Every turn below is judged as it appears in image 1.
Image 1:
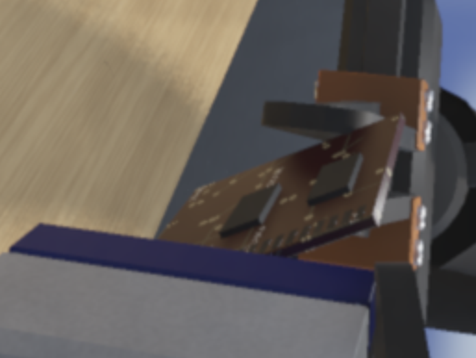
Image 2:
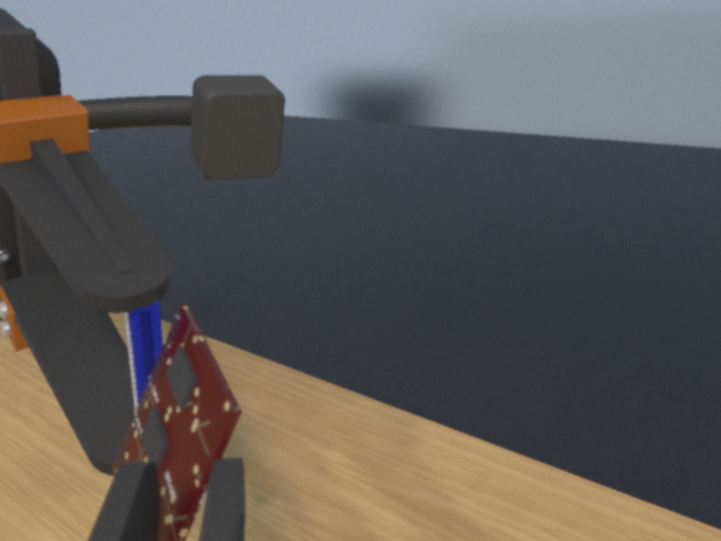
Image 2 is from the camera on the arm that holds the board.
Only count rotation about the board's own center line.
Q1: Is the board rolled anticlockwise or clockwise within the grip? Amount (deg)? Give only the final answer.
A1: anticlockwise, 27°
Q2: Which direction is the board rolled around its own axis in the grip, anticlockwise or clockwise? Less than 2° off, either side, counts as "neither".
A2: anticlockwise
